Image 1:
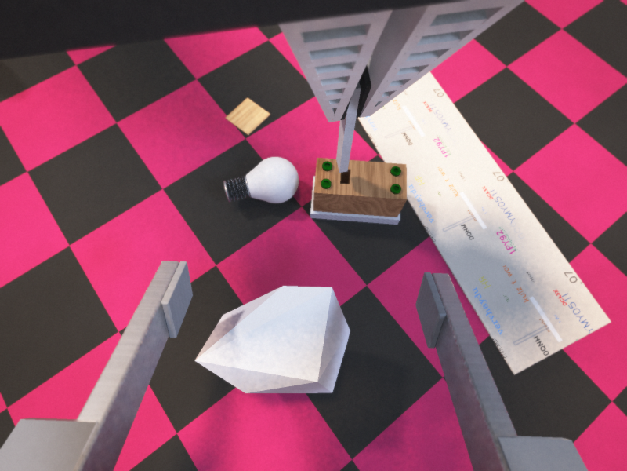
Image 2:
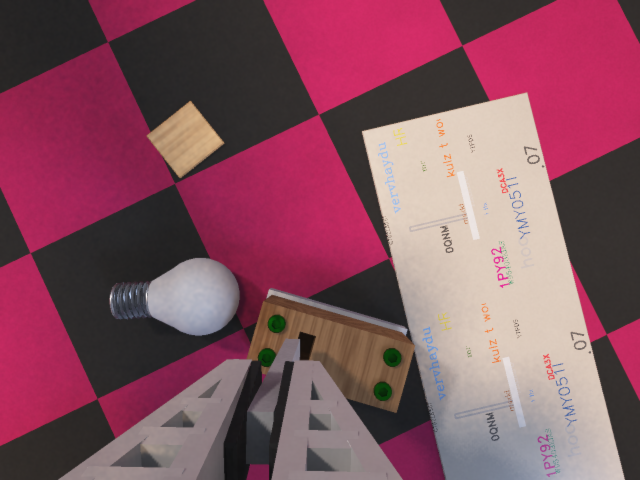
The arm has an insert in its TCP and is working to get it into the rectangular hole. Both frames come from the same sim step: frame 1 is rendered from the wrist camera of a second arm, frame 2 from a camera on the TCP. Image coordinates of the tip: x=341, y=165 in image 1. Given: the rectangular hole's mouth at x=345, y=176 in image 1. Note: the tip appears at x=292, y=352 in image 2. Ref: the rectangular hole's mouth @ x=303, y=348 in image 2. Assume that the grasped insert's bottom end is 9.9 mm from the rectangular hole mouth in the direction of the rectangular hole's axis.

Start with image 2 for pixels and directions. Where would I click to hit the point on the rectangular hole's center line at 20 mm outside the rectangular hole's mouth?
x=300, y=365

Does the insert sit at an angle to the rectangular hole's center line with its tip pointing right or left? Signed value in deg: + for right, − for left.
+1

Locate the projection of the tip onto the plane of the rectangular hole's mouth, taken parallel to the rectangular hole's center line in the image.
x=295, y=345

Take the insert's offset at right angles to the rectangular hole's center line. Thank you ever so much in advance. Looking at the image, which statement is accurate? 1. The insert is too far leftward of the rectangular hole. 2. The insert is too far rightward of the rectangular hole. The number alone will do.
1

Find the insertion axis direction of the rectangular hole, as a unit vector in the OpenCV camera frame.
[0.01, 0.03, 1.00]

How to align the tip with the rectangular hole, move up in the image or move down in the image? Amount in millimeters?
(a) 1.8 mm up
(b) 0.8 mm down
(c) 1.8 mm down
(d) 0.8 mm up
b

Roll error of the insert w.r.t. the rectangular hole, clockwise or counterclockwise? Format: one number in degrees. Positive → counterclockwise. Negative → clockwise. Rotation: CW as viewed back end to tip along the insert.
+15

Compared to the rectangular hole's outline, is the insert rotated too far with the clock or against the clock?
against

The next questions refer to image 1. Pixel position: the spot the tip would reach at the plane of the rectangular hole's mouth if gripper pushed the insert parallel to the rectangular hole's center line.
x=340, y=175

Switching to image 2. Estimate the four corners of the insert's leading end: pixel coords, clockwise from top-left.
x=285, y=338, x=300, y=339, x=299, y=367, x=285, y=366

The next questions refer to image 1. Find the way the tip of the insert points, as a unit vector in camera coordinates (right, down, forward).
[0.00, 0.36, 0.93]

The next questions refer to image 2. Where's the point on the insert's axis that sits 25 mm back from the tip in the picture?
x=282, y=379

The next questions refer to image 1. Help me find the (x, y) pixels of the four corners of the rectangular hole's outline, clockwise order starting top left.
x=341, y=168, x=350, y=169, x=350, y=184, x=340, y=183

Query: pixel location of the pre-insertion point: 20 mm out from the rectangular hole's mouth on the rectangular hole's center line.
x=349, y=153
